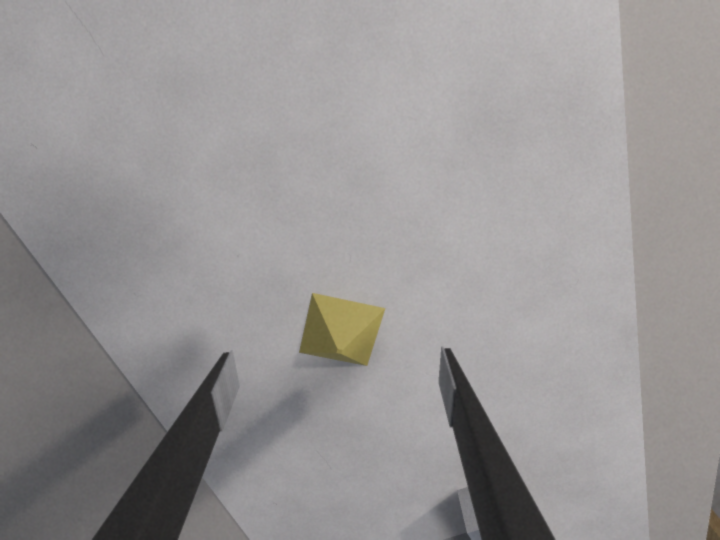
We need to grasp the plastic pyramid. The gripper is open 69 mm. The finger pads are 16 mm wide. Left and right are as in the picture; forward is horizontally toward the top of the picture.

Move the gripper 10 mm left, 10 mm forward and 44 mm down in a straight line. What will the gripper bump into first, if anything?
The table
